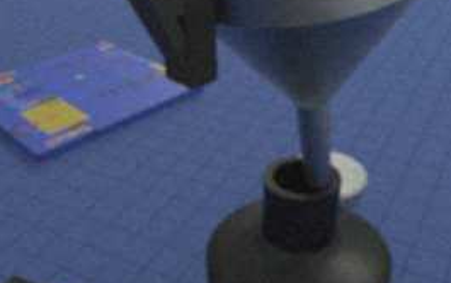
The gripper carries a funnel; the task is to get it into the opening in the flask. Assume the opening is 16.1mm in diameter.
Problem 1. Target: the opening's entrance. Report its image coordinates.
(302, 176)
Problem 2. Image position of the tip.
(317, 179)
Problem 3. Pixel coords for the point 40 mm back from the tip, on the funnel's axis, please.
(308, 40)
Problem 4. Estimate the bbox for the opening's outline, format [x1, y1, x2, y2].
[272, 160, 332, 194]
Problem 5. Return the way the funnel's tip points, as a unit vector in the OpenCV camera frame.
[0.19, 0.73, 0.65]
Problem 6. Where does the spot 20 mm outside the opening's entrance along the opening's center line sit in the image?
(306, 110)
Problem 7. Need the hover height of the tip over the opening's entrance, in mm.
1.4 mm
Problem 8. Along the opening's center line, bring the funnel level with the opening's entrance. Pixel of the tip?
(317, 183)
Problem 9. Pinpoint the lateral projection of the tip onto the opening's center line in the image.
(302, 172)
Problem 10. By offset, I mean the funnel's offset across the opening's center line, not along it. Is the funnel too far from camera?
No
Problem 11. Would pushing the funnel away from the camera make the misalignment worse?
No
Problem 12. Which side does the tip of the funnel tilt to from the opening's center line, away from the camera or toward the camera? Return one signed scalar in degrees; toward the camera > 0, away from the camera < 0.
-7
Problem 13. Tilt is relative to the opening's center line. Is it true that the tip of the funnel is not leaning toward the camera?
Yes
